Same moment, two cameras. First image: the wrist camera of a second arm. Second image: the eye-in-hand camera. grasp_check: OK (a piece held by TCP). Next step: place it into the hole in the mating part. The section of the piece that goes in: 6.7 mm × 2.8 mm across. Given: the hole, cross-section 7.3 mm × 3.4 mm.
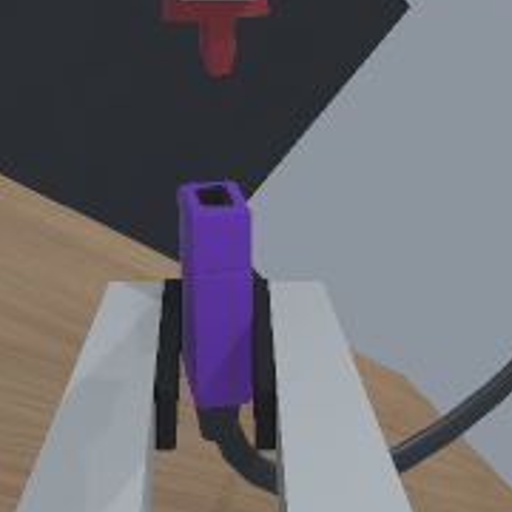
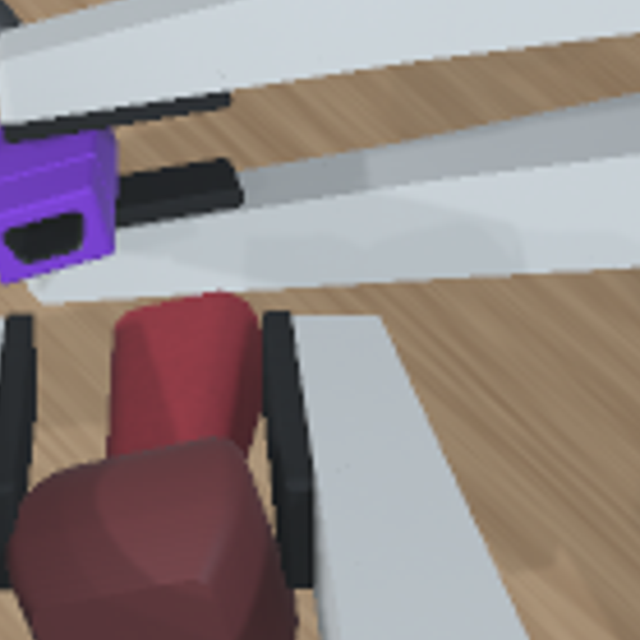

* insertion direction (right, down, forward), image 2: [0.00, -0.29, 0.96]
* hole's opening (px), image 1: [213, 196]
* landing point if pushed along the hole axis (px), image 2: [194, 211]
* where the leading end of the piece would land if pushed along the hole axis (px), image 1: [221, 238]
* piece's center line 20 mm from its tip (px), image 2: [173, 467]
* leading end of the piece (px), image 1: [218, 73]
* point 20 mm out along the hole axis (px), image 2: [33, 355]
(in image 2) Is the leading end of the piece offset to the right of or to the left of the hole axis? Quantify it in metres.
0.0134 m right
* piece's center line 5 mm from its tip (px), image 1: [215, 24]
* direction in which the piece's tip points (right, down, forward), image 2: [0.12, -0.34, 0.93]
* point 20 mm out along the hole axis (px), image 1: [209, 28]
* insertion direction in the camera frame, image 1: [0.02, 0.99, 0.16]
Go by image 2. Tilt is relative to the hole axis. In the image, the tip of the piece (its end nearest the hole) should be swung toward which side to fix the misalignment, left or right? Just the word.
left
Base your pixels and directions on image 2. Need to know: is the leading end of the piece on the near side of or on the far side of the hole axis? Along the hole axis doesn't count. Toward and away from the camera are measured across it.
near side
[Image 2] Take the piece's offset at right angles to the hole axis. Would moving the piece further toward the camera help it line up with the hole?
No
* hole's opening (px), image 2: [46, 238]
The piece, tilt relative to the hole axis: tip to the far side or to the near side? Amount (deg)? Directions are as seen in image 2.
4° to the near side
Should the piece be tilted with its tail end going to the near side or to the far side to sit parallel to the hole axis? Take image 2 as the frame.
near side
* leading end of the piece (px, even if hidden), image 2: [200, 311]
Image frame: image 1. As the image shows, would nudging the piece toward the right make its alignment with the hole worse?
Yes
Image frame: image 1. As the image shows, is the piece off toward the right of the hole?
Yes
